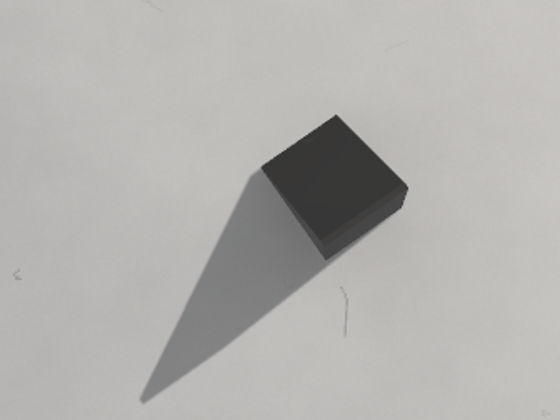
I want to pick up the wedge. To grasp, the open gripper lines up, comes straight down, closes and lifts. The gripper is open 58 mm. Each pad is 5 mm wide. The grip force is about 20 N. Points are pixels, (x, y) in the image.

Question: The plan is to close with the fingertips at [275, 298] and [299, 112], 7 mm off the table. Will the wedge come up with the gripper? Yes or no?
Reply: No
